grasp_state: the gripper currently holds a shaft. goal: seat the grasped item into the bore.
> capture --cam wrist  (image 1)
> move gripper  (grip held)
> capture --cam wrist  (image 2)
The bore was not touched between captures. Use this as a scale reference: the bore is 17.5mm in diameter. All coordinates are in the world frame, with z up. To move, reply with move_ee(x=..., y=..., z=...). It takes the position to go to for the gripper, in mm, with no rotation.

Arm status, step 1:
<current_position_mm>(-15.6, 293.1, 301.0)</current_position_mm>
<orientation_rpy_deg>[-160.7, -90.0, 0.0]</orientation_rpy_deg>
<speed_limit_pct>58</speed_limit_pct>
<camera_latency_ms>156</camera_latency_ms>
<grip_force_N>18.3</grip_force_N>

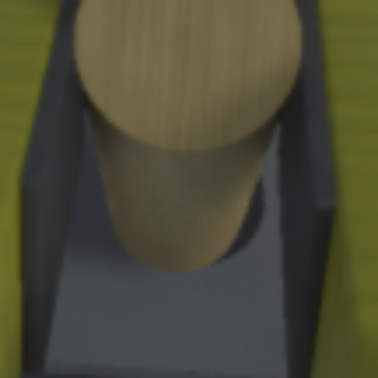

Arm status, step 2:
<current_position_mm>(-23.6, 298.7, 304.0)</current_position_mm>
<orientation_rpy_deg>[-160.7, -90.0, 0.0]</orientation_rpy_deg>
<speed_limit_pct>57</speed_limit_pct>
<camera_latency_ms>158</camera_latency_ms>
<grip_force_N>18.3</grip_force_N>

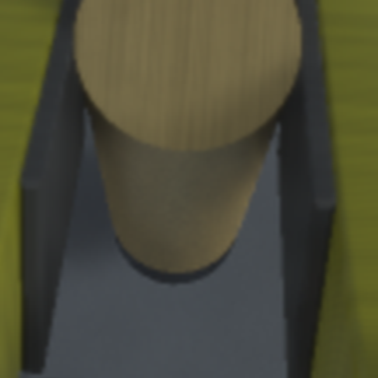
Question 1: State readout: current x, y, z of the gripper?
(-23.6, 298.7, 304.0)
